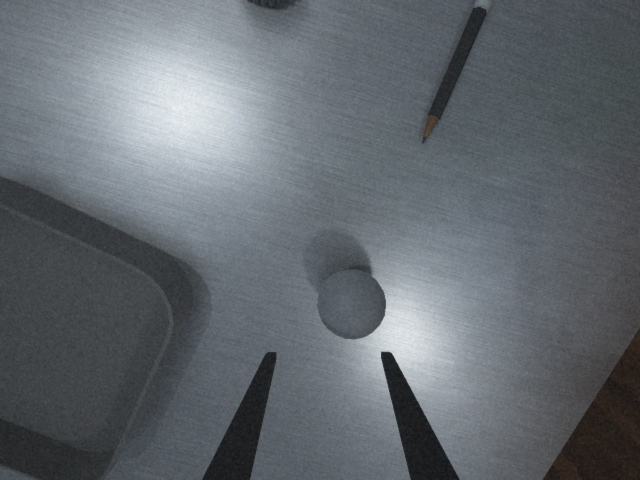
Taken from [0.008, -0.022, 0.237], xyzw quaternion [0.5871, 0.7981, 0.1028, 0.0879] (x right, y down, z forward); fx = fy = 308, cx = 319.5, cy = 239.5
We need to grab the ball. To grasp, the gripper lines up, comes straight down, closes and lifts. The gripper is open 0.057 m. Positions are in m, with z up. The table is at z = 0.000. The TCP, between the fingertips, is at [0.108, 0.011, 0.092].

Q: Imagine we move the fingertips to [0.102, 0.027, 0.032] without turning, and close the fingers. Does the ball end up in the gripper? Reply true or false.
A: true

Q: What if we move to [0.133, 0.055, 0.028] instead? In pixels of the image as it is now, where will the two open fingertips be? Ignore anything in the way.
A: [335, 344] and [409, 344]

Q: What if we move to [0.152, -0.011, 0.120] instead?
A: [202, 451] and [318, 452]

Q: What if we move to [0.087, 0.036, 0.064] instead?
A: [330, 308] and [423, 307]

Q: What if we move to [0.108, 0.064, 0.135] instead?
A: [382, 452] and [519, 452]

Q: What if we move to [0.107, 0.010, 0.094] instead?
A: [275, 355] and [381, 354]

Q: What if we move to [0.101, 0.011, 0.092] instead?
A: [279, 343] and [385, 343]

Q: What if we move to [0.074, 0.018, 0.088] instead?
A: [306, 301] and [414, 300]
